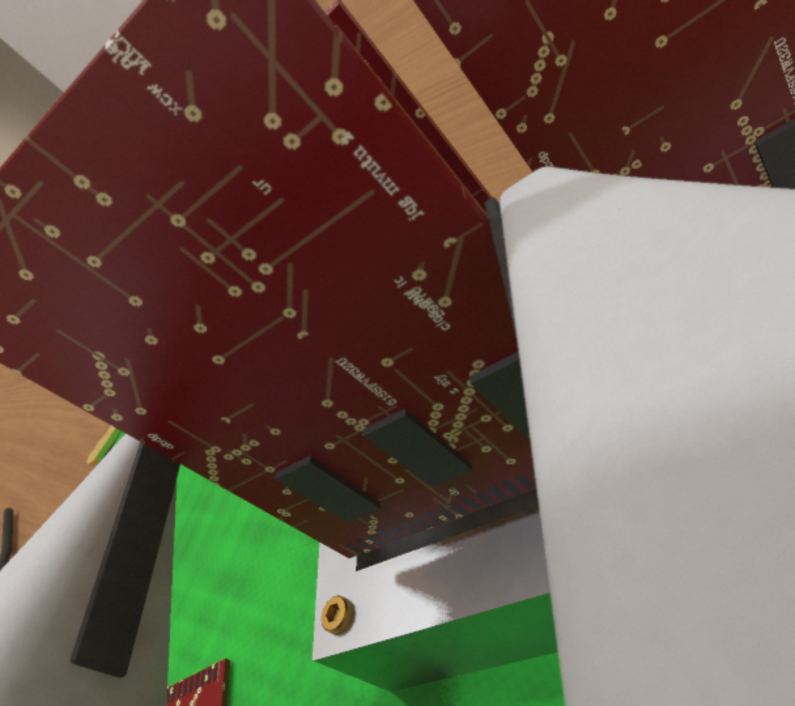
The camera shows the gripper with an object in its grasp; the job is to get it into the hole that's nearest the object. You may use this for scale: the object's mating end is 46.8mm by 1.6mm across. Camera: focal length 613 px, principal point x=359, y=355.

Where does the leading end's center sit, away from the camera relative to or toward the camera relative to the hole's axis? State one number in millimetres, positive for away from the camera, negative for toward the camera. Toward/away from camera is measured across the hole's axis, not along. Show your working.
Leading end at x=483, y=503, hole at x=482, y=515
Gap along the axis ≈ 7.0 mm
Pushed straight in, it lands at x=510, y=524
Its miss has a component of 27.4 px toward the camera
Scale that way ≈ 5.8 px/mm
Offset = 27.4 / 5.8 = 4.7 mm
Answer: -4.7
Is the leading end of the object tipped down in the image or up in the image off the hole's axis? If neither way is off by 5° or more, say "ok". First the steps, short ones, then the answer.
Leading end at x=483, y=503
50 mm back along its center line: x=186, y=271
If it were straight, that would be at x=185, y=273
The difference has a component of 2.0 px up in the image
At about 11.25 px/mm, that's 2.0 / 11.25 = 0.2 mm
Its rear end leans asin(0.2 / 50) = 0° that way
Answer: ok
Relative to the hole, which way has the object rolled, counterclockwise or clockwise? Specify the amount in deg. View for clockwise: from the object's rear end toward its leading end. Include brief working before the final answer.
Across its leading end, its midline runs from x=352, y=553 to x=654, y=438
Matched to the hole, that would run from x=352, y=553 to x=654, y=438
So it's rolled about 0°
Answer: 0°
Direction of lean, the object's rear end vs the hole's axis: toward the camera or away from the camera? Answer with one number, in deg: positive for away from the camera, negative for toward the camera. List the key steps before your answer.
If it were straight, the object would be seen about 40° from end-on
It's seen about 40° from end-on
Its rear end leans 40 - 40 = 0°
Answer: 0
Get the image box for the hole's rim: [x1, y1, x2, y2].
[355, 443, 650, 571]
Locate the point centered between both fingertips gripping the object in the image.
x=308, y=341
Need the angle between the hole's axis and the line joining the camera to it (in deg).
39°
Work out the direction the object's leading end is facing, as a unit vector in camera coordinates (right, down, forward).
[0.64, 0.54, 0.54]
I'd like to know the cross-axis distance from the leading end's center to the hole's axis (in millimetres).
4.9 mm
